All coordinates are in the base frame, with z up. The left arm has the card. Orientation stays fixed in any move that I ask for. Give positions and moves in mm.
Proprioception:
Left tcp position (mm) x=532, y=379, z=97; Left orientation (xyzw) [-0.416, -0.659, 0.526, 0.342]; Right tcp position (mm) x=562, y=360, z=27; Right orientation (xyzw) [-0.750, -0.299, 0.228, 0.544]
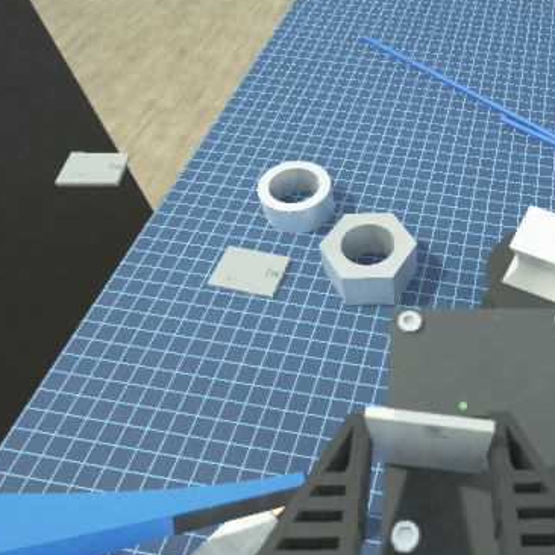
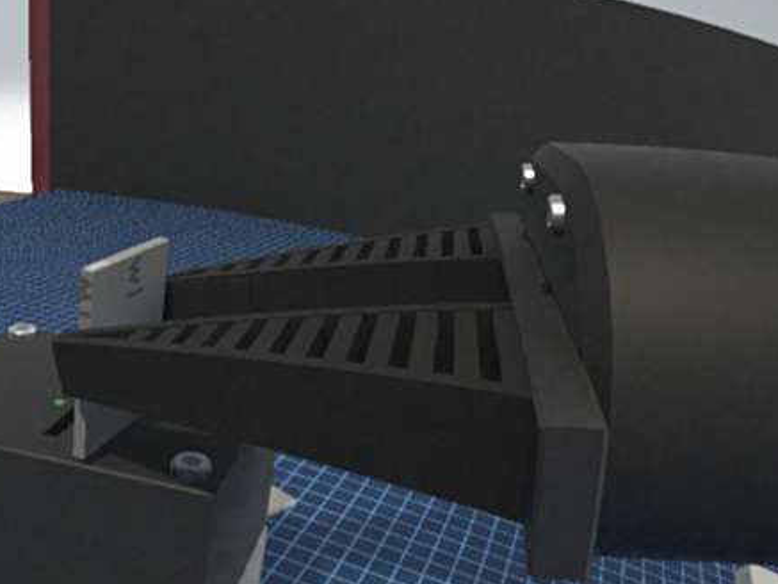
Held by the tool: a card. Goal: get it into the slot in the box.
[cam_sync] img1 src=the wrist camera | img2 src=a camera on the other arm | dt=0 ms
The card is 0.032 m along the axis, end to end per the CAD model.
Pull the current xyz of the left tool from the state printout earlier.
x=532, y=379, z=97
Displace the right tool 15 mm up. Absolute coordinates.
x=562, y=360, z=42
